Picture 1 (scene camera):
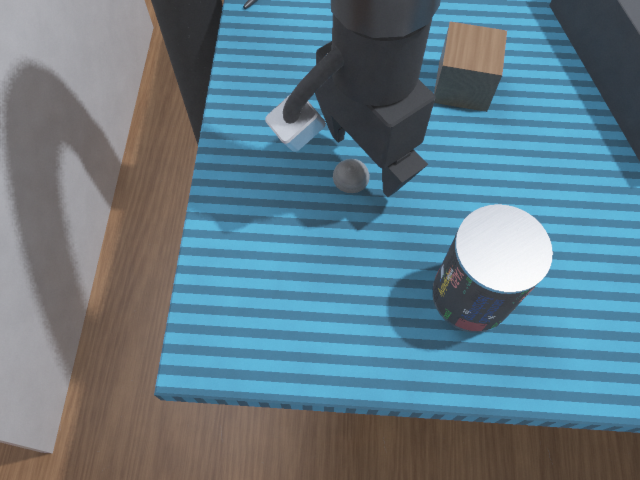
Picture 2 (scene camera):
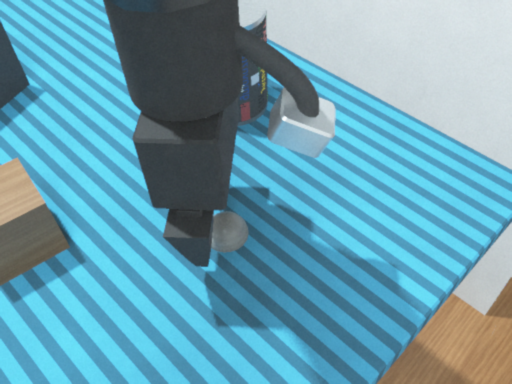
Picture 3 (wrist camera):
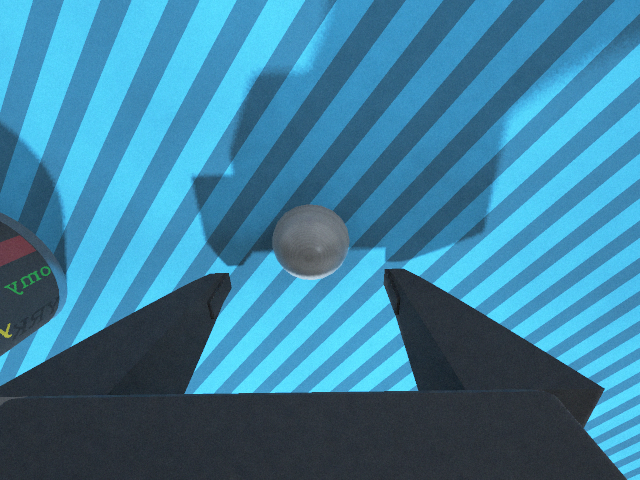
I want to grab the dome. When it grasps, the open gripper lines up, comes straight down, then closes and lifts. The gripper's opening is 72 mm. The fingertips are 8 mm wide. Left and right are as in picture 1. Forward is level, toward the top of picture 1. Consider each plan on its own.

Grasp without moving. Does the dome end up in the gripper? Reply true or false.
false

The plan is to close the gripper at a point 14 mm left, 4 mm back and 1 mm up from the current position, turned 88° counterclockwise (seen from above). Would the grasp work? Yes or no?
No

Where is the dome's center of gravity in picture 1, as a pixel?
(351, 173)

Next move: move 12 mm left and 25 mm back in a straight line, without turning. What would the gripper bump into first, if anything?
Nothing
